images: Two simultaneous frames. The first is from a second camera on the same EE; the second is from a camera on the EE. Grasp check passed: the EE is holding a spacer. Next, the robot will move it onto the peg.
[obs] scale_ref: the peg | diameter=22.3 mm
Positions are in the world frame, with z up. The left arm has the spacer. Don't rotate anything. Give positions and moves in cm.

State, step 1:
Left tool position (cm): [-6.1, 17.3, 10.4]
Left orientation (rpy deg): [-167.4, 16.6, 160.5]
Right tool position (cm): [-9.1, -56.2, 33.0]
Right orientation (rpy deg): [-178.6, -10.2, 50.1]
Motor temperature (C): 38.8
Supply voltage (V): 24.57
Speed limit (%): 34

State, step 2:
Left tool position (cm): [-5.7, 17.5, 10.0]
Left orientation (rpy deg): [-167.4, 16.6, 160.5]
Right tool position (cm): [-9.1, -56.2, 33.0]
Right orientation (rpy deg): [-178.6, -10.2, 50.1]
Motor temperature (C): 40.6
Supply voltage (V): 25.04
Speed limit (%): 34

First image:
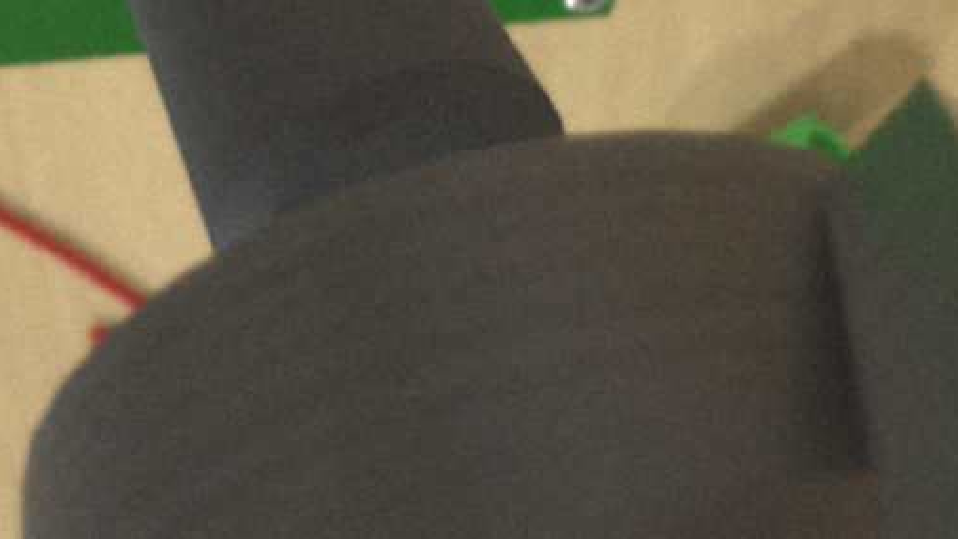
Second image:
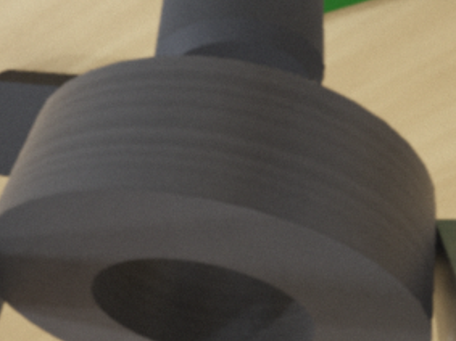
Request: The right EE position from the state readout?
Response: [-9.1, -56.2, 33.0]

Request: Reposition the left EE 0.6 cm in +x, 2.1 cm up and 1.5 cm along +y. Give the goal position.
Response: [-5.1, 19.0, 12.1]
